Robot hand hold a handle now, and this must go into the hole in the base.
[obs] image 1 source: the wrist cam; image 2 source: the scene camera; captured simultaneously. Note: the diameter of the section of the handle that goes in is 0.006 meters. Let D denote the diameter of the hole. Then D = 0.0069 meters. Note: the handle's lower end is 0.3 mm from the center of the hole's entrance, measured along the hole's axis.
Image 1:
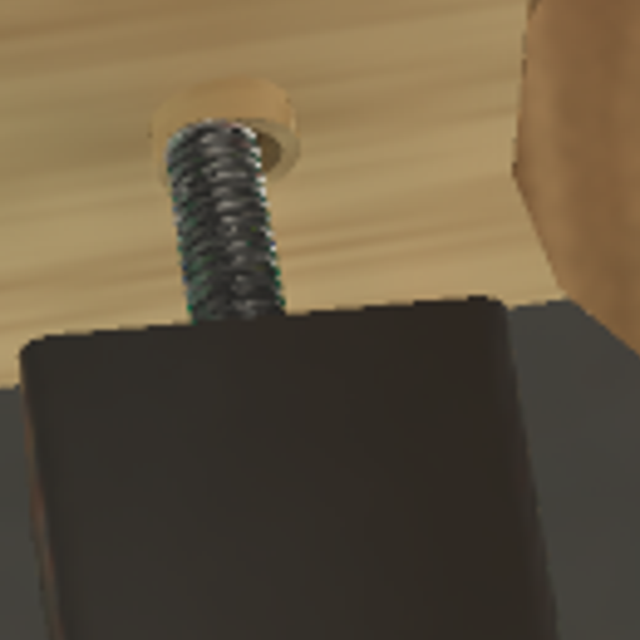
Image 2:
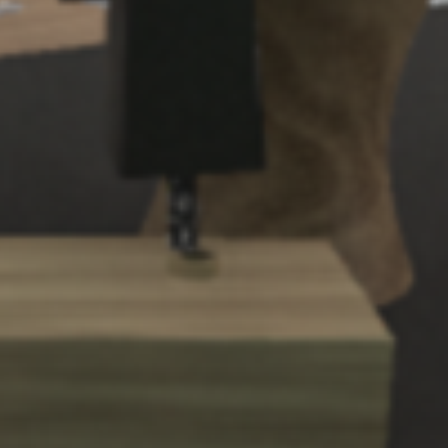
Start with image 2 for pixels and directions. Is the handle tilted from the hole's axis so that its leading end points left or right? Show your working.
Leading end at x=183, y=247
30 mm back along its center line: x=181, y=93
If it were straight, that would be at x=192, y=91
The difference has a component of 10.5 px left
At about 5.56 px/mm, that's 10.5 / 5.56 = 1.9 mm
Its back end leans asin(1.9 / 30) = 4° that way, so its leading end points right
Answer: right
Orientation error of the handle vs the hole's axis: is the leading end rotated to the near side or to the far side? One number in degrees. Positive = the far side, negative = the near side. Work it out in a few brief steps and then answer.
If it were straight, the handle would be seen about 70° from end-on
It's seen about 68° from end-on
Its back end leans 70 - 68 = 2° to the near side, so its leading end points to the far side
Answer: +2
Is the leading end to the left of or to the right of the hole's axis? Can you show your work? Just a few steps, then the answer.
Leading end at x=183, y=247, hole at x=194, y=254
Gap along the axis ≈ 0.3 mm
Pushed straight in, it lands at x=183, y=248
Its miss has a component of 11.0 px left
Scale that way ≈ 5.5 px/mm
Offset = 11.0 / 5.5 = 2.0 mm
Answer: left
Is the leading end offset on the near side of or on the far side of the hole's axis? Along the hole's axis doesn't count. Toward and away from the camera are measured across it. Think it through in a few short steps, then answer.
Image 2: leading end at x=183, y=247, hole at x=194, y=254
Image 1: leading end at x=209, y=141, hole at x=229, y=160
Let g be the gap along the axis, d the offset away from image 2's camera, and s the offset to the right in image 2
s ≈ -2.0 mm
In image 2 it looks 1.3 mm out along the axis: 0.94 g + 0.34 d = 1.3
In image 1 it looks -1.4 mm out along the axis: 0.85 g - 0.49 d + 0.18 s = -1.4
Solving: g = 0.4 mm, d = 2.8 mm
Answer: far side
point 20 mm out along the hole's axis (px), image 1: x=302, y=452
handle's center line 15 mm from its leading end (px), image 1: x=245, y=362
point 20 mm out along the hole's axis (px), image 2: x=199, y=151
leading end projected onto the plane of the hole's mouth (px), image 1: x=208, y=137
